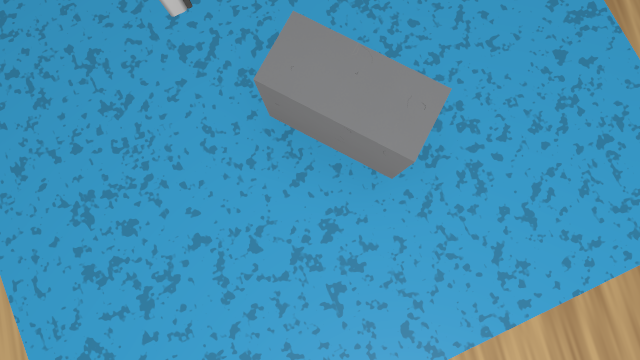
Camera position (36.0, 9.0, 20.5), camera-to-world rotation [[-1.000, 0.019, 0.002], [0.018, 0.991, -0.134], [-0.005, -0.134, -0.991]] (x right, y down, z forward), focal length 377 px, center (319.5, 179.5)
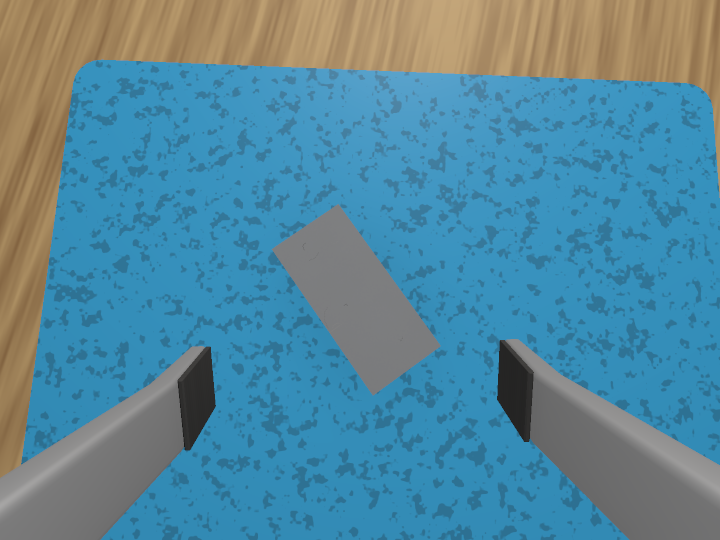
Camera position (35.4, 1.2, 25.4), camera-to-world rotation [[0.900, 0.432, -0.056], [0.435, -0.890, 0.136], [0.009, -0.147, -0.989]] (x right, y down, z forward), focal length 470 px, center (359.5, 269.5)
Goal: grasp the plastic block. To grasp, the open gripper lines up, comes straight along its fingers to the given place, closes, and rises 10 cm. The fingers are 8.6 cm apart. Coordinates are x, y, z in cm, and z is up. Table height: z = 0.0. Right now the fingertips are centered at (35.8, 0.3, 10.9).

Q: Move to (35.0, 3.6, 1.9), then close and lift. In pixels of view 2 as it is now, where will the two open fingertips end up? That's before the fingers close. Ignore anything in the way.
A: (283, 294) and (454, 291)

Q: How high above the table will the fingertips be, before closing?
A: 1.9 cm

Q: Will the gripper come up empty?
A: No

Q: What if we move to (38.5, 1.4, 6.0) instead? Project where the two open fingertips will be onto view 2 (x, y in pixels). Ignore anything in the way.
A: (320, 372) and (531, 367)

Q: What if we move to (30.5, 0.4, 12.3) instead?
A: (28, 292) and (337, 285)

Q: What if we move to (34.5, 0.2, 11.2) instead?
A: (170, 360) and (458, 353)

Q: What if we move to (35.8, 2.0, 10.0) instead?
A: (246, 327) and (509, 321)
